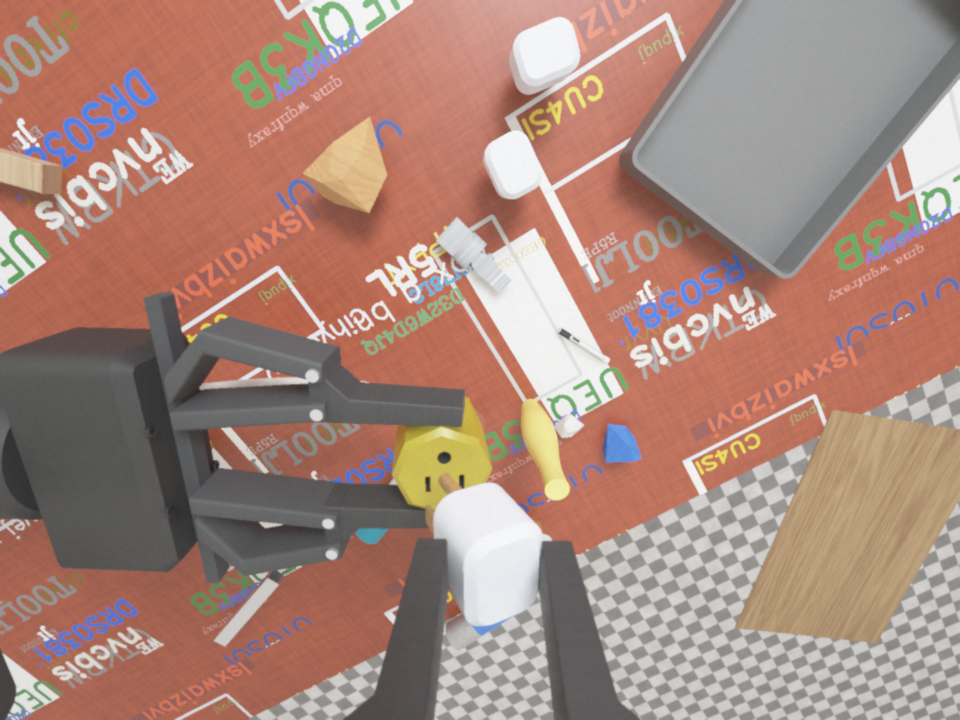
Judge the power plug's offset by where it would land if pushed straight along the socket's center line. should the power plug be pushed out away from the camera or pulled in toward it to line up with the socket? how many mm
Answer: pushed out away from the camera, 4.3 mm
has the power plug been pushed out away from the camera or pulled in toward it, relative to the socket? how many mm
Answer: pulled in toward the camera, 4.3 mm
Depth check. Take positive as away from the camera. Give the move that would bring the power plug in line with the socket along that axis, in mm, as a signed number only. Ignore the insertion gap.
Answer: +4.3
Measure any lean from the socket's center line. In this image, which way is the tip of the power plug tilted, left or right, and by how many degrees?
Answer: Left, 20 degrees
